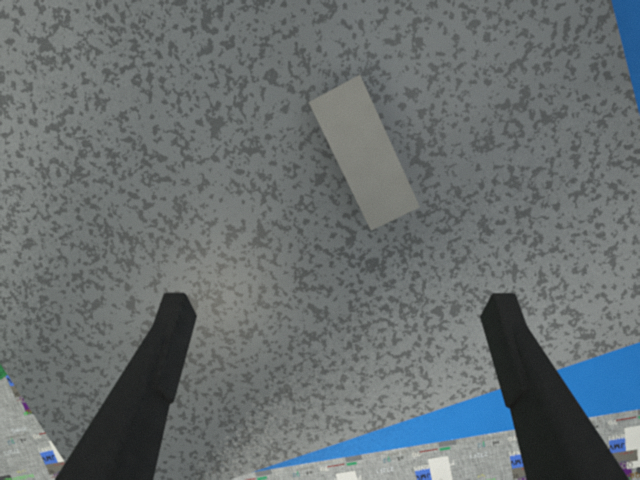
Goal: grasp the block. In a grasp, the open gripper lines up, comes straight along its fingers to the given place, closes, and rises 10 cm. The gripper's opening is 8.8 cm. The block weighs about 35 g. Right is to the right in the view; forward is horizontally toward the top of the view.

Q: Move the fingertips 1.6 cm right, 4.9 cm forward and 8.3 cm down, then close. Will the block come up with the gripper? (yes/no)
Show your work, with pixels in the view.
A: Open fingertips: (280, 143) and (464, 141)
Their height above the table: 0.8 cm
Way in: clear.
The fingers overlap it by 2.5 cm from their tips.
Width at the pads: 3.6 cm
Once gripped, the pads press on it head-on.
Weight: about 35 g
Center of mass: (363, 155)
The pads can hold that.
Answer: yes
